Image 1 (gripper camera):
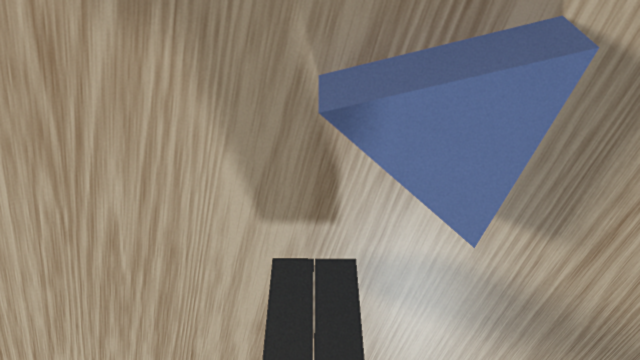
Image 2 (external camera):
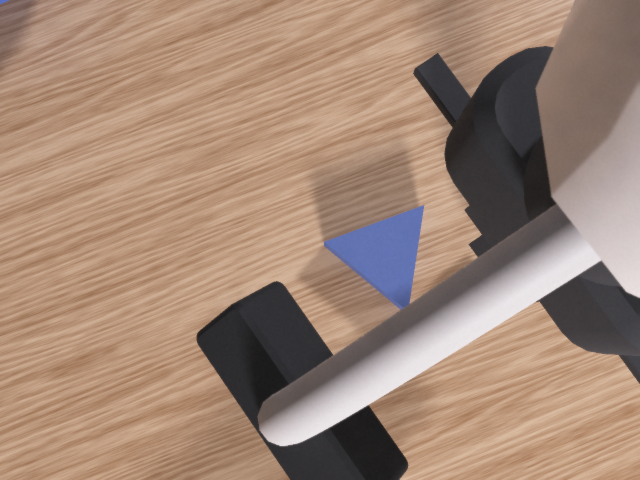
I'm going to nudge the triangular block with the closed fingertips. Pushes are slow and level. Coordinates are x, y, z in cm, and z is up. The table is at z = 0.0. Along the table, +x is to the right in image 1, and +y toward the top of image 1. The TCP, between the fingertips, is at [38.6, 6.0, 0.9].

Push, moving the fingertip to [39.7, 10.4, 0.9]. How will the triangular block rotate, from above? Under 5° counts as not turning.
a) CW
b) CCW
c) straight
a

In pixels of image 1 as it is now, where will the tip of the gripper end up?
[380, 91]

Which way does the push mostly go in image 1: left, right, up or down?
up

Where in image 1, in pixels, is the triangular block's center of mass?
[452, 125]
